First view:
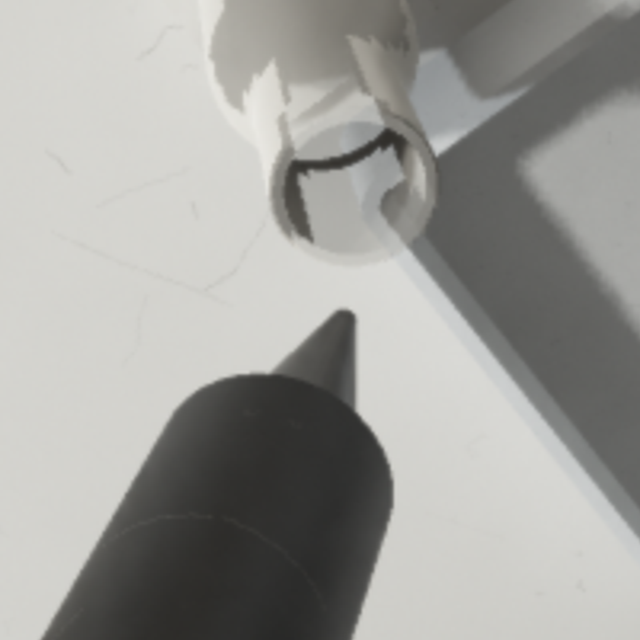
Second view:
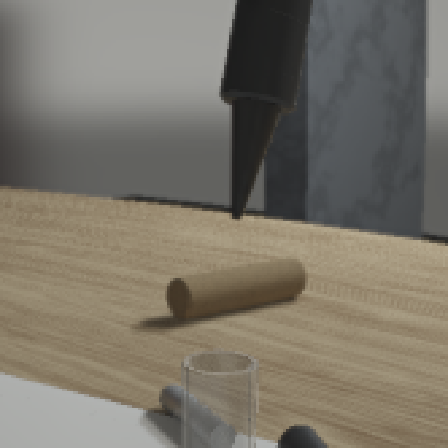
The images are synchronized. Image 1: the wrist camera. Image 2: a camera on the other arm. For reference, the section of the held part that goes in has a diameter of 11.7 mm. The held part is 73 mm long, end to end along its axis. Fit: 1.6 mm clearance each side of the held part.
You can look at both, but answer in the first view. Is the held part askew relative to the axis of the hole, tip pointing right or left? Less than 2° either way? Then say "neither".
Right

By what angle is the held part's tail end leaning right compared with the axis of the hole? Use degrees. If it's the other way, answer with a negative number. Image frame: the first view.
-16

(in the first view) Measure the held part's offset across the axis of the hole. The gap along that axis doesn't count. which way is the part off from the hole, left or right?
left

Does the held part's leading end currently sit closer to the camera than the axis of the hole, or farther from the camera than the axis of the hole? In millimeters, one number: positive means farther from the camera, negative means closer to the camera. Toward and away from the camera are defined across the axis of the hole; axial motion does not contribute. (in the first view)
-2
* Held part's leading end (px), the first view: (344, 320)
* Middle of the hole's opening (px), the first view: (354, 189)
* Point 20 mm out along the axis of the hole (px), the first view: (378, 265)
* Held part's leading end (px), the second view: (235, 219)
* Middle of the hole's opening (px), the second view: (219, 361)
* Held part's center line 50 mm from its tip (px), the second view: (273, 11)
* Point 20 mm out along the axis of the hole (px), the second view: (220, 278)
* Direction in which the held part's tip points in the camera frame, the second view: [-0.18, 0.98, 0.10]
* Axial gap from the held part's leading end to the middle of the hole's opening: 33 mm
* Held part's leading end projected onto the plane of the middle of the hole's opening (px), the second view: (234, 357)
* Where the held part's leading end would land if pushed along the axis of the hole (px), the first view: (310, 186)

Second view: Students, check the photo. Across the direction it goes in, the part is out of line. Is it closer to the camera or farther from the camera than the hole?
Farther

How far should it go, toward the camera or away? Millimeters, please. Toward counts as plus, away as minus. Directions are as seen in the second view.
+3 mm
